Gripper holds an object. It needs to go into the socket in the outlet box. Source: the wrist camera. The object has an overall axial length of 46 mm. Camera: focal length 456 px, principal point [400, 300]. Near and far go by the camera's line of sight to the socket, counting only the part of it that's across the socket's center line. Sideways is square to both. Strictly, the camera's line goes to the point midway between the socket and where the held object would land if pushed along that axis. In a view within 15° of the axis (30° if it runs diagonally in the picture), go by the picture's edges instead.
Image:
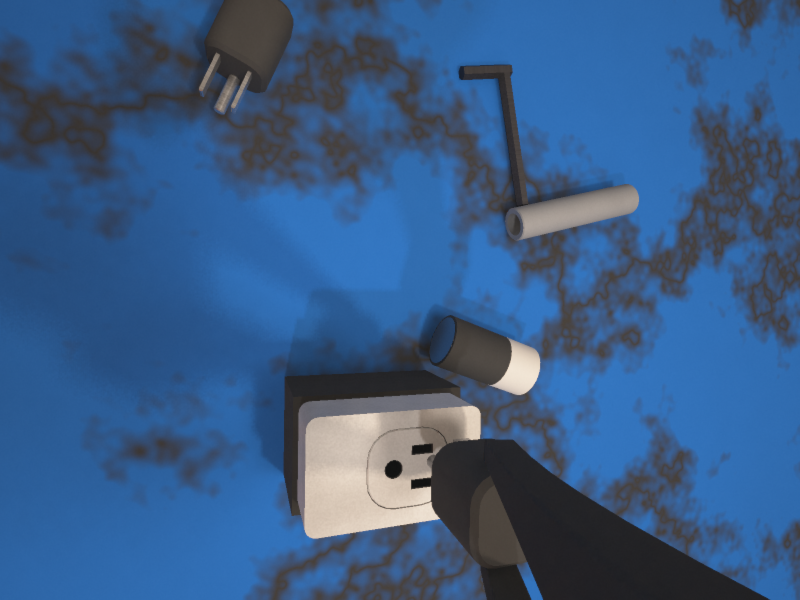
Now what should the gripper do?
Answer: Shift the object 12 mm toward the bottom of the picture and 7 mm nearer to the camera. Then push it straight in.

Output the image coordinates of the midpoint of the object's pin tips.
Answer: [447, 458]

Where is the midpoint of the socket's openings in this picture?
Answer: [408, 467]

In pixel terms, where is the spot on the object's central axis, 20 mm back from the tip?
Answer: [473, 481]

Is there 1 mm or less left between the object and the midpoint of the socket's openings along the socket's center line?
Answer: no

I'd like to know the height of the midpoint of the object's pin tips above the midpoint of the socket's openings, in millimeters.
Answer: 4

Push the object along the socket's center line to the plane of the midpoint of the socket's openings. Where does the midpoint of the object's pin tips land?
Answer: [442, 454]

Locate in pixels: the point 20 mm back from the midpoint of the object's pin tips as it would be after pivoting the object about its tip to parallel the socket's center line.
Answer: [473, 481]

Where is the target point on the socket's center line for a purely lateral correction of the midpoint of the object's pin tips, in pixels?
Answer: [413, 472]
